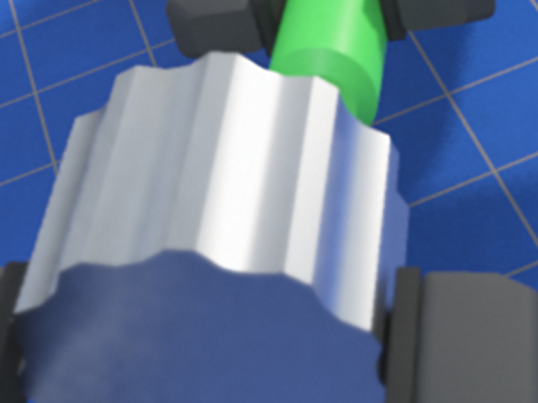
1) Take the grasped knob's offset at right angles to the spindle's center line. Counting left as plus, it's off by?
4.2 mm

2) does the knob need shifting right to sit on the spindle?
yes

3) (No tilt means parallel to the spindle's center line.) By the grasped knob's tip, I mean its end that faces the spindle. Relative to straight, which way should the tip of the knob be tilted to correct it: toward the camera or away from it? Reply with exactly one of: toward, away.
away

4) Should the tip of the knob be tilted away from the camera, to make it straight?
Yes

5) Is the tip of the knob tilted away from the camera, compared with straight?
No

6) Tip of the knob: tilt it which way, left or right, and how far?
2° to the right
